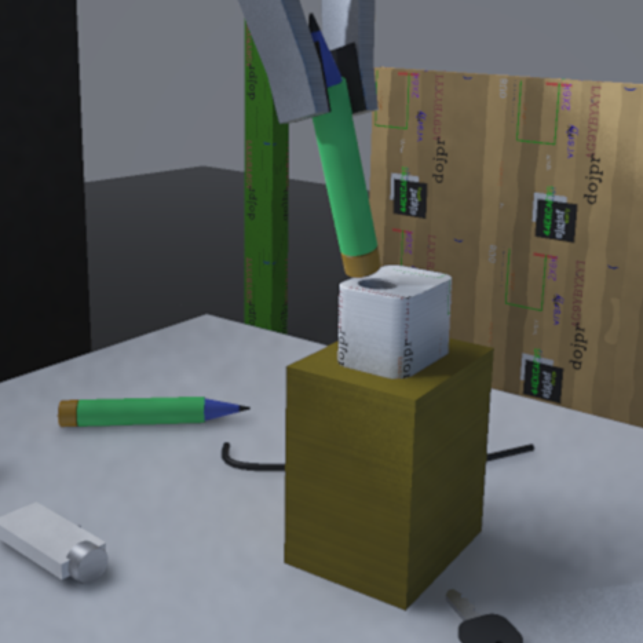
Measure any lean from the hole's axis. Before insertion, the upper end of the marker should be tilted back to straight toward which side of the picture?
Right

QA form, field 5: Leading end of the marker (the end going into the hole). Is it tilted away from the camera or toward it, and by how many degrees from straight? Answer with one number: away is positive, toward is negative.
12°

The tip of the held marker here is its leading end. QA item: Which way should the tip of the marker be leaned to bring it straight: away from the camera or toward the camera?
The tip should be leaned 12° toward the camera.

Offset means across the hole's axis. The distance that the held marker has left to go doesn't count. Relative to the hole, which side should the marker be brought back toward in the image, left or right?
Right

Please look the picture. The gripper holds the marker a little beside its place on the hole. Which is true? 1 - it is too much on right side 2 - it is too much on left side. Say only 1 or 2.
2

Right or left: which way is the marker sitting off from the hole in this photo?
left
